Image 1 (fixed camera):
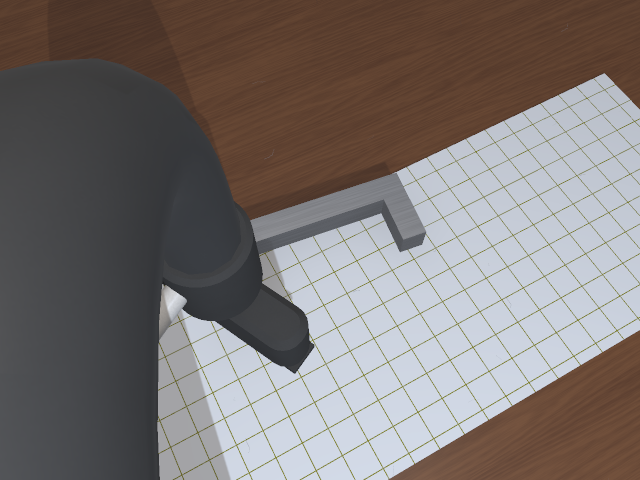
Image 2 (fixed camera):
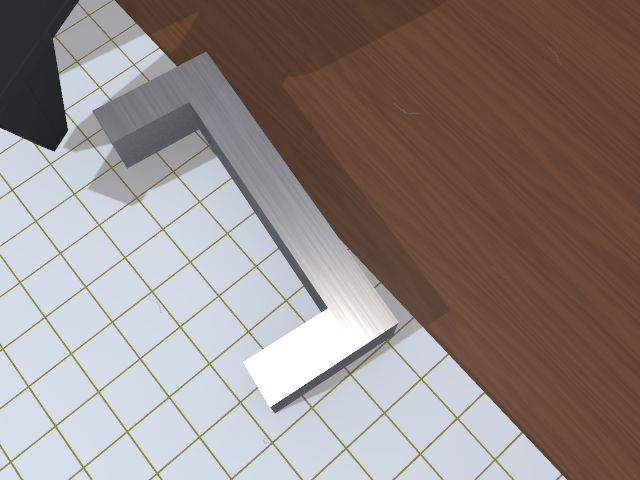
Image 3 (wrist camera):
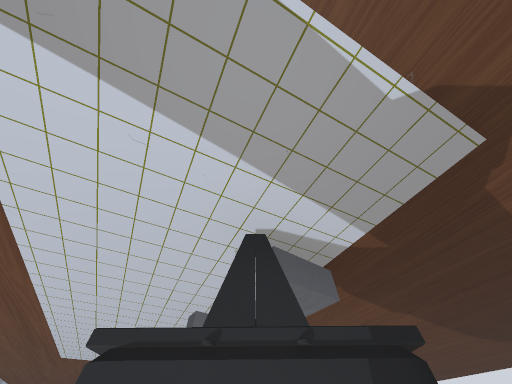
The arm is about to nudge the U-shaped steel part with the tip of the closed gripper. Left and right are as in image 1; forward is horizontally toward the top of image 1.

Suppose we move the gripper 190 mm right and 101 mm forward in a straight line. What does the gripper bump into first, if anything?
The U-shaped steel part
